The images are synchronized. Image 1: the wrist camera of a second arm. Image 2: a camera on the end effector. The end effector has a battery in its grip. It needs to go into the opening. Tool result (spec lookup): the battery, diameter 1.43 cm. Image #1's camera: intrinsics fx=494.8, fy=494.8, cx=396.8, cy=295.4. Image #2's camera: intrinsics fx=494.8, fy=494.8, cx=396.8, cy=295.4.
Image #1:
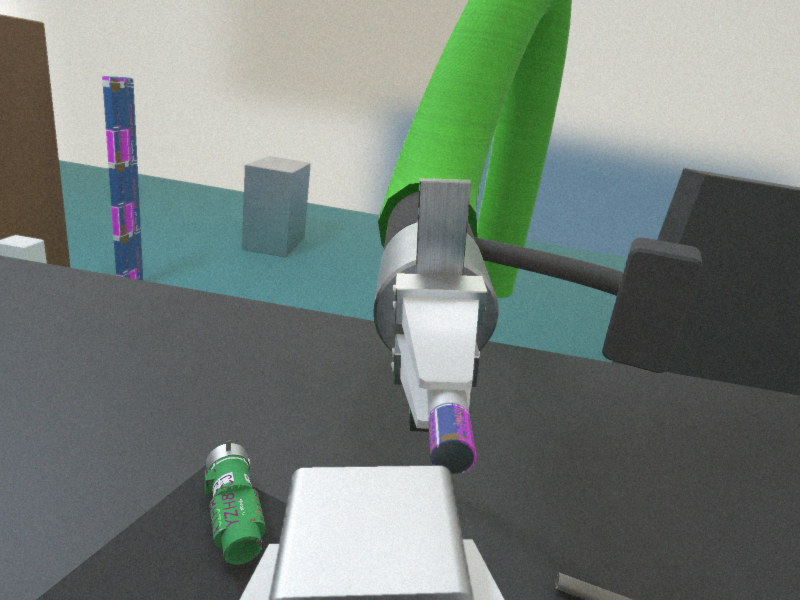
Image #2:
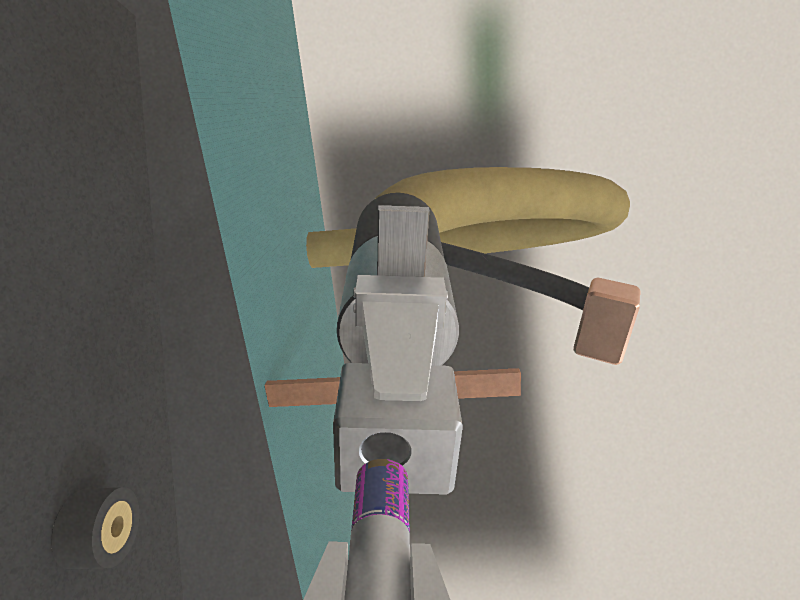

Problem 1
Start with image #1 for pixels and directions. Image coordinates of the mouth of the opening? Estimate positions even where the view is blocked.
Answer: (392, 536)
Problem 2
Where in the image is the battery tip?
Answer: (453, 458)
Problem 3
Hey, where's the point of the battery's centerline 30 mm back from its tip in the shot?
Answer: (446, 399)
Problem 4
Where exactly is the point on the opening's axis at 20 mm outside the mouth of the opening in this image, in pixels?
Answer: (389, 477)
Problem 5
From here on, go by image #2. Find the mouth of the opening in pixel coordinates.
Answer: (385, 451)
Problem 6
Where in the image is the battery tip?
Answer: (382, 477)
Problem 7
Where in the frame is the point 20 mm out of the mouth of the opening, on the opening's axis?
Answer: (383, 500)
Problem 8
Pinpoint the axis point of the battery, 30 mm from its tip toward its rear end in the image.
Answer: (378, 580)
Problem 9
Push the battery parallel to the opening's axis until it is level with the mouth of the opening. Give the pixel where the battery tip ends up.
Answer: (384, 407)
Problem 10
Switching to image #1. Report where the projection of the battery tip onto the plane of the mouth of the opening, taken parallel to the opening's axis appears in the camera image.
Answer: (469, 536)
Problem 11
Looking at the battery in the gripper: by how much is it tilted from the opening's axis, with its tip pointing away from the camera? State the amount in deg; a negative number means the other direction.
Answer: -1
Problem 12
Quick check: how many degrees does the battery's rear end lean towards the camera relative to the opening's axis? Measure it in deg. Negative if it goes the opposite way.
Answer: -1
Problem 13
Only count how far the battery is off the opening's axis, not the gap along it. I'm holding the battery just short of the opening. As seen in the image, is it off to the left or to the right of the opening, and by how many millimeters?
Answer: To the right, 20 mm
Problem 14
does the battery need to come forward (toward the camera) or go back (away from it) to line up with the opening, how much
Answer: forward, 3 mm
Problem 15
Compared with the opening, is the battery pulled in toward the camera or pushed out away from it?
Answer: Pushed out
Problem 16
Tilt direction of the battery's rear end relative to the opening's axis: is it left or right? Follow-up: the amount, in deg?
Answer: right, 4 degrees
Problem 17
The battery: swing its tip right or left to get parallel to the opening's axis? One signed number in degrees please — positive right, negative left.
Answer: 4
